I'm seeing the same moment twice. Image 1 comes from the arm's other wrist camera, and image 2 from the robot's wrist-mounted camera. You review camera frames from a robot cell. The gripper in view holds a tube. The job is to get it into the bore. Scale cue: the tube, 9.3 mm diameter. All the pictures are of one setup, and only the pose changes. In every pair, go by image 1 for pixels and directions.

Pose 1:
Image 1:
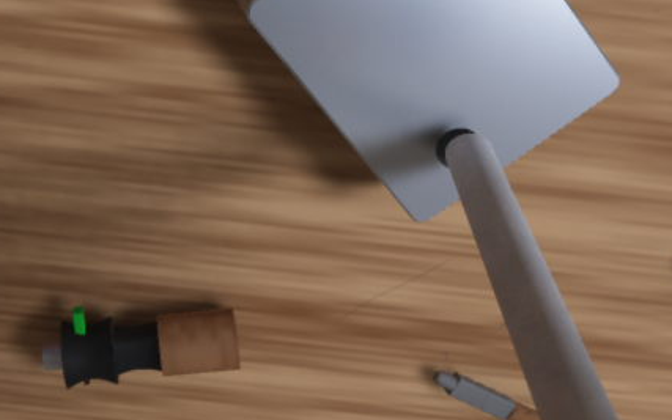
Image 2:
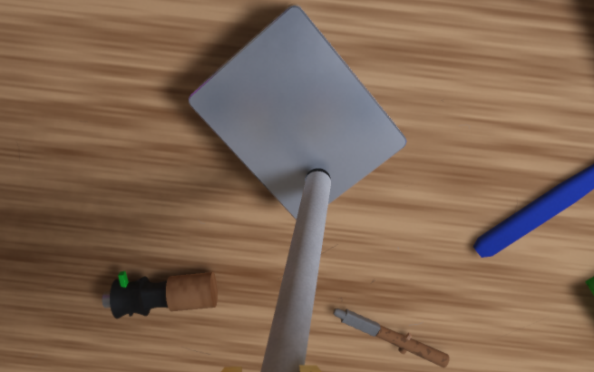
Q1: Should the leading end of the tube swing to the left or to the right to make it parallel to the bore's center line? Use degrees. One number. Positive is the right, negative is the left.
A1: -8
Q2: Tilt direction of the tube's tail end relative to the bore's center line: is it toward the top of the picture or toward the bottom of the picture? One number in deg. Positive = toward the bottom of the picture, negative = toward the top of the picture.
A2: 9
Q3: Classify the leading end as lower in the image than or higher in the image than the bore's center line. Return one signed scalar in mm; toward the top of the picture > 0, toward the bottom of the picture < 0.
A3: 1
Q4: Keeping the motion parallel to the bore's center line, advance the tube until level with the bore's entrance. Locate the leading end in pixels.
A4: (458, 142)
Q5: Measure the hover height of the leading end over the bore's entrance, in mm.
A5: 6

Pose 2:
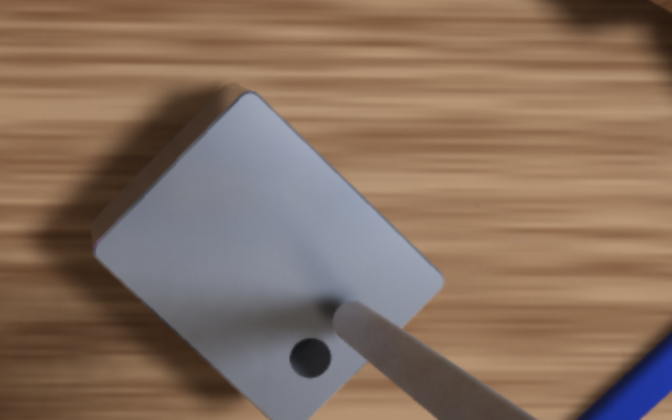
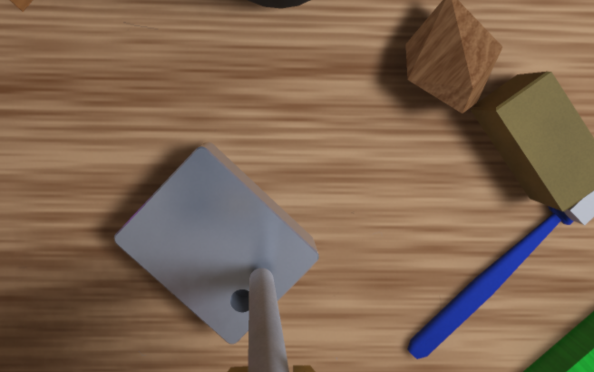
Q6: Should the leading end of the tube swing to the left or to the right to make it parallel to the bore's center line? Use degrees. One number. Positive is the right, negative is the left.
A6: 2
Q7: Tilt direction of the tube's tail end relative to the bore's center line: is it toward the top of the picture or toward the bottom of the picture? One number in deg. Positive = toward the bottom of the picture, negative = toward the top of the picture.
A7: -5
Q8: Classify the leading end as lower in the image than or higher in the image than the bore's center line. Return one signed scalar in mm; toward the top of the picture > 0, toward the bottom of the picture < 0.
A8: 11
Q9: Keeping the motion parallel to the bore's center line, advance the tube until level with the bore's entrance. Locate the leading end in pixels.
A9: (345, 312)
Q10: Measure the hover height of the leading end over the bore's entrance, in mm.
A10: 6
